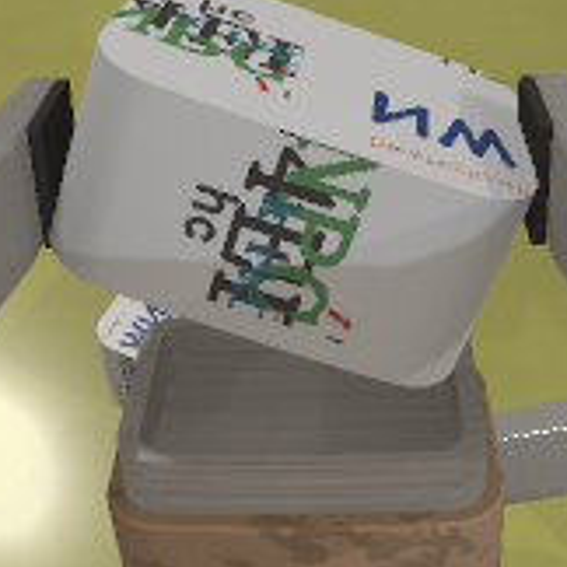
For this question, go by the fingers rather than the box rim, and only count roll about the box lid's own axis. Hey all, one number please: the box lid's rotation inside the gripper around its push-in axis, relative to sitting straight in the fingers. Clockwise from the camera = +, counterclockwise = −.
5°
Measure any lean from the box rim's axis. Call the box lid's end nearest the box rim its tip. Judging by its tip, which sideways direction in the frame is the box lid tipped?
Left
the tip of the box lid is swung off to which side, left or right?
left
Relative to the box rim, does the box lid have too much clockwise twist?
Yes.
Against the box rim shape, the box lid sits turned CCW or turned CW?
CW
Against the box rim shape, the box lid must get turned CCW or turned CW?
CCW
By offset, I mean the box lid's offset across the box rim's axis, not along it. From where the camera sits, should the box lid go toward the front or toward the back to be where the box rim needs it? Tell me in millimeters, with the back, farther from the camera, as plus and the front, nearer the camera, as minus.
-10.0 mm
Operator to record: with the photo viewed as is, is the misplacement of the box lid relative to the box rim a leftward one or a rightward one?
Leftward
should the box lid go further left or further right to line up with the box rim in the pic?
further right
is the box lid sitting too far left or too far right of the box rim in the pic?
too far left
